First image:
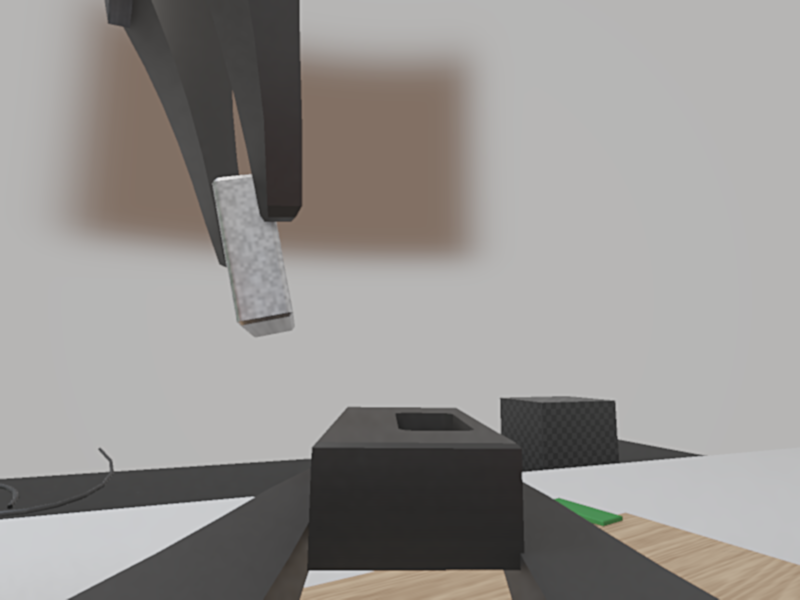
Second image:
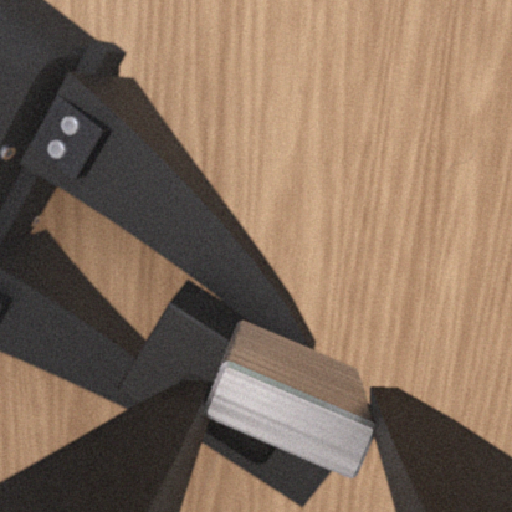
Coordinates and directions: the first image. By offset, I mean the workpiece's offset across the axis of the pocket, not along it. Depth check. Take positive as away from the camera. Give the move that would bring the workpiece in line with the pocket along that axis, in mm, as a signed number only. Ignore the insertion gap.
-4.7

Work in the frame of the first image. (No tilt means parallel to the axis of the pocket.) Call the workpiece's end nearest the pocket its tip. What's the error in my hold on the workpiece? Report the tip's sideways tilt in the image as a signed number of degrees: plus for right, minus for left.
13°

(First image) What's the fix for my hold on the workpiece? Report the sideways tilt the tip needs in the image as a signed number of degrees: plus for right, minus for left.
-13°

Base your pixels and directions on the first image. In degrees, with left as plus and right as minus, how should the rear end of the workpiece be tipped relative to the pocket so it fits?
-13°

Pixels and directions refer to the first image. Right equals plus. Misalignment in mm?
-35.3 mm

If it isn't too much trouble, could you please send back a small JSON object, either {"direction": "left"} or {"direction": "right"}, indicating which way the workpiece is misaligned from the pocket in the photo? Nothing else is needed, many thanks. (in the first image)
{"direction": "left"}
